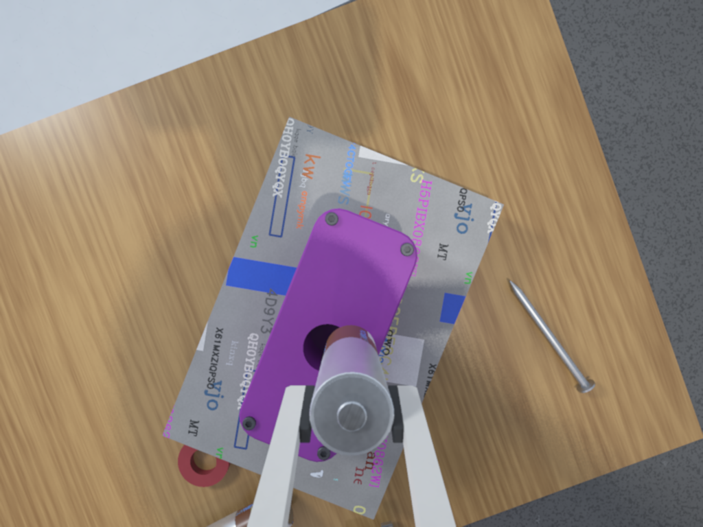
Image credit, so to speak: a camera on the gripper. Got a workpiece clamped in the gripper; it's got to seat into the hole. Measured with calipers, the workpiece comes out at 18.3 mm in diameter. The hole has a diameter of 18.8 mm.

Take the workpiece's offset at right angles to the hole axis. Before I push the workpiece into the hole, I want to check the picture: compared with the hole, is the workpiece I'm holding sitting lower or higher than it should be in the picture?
higher
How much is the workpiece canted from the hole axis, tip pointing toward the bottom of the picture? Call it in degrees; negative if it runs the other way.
0
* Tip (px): (350, 349)
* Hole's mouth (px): (327, 348)
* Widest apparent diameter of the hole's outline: 49 px
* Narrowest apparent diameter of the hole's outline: 48 px
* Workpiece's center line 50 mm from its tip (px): (351, 393)
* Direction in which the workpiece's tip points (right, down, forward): [-0.01, -0.02, 1.00]
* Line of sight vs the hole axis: 13°
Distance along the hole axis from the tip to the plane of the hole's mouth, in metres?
Hard to tell from nearly end-on: about 0.0000 to 0.0140 m. A look from the side would help.
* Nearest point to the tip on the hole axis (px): (326, 353)
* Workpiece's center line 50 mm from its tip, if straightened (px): (350, 394)
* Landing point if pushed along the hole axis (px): (350, 344)
